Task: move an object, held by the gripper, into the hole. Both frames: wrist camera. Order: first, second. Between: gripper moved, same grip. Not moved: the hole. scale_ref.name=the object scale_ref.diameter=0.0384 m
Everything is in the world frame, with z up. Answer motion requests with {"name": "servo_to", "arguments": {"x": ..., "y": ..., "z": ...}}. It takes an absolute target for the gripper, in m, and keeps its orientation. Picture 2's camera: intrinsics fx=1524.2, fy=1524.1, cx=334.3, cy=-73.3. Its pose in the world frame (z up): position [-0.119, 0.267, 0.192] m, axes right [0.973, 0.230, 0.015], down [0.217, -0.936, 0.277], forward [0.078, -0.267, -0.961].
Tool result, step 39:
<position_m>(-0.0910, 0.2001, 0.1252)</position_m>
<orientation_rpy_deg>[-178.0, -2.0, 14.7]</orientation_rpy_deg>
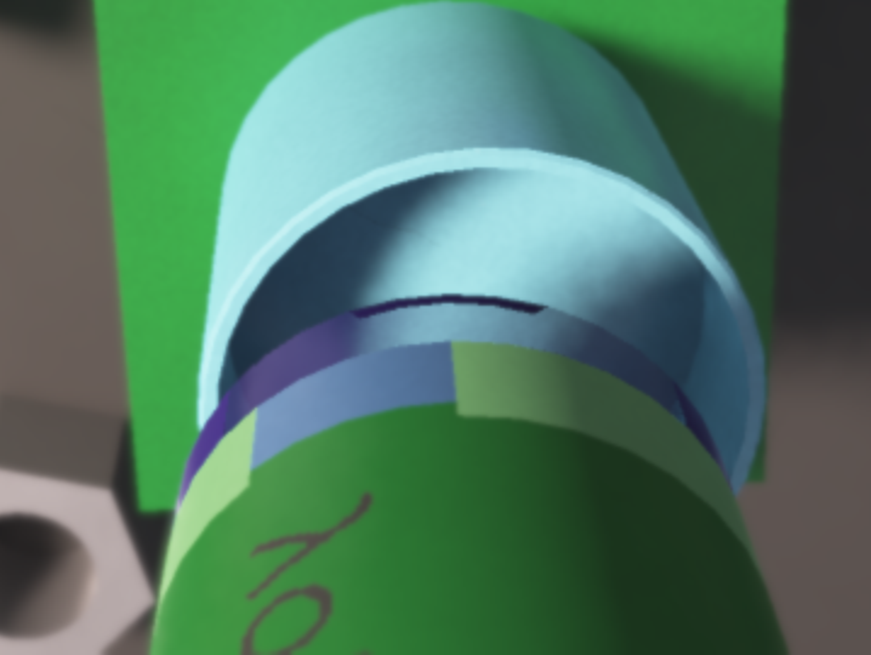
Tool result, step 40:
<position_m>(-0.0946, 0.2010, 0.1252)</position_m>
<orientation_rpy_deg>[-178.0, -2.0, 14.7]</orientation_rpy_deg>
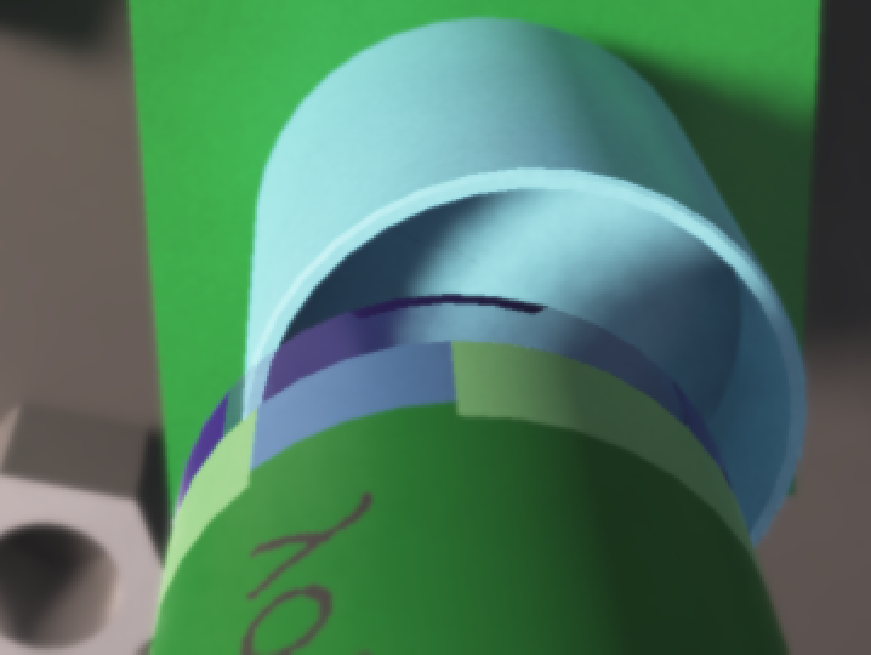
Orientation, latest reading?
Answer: [-178.0, -2.0, 14.7]
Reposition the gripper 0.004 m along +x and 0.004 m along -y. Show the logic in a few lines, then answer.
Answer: Now at (-0.0946, 0.2010, 0.1252)
Move by (0.0040, -0.0040, 0.0000)
x: -0.0946 + 0.0040 = -0.0906
y: 0.2010 - 0.0040 = 0.1970
z: 0.1252 + 0.0000 = 0.1252
Final answer: {"name": "servo_to", "arguments": {"x": -0.0906, "y": 0.1970, "z": 0.1252}}
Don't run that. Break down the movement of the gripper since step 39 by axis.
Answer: (-0.0036, 0.0009, 0.0000)
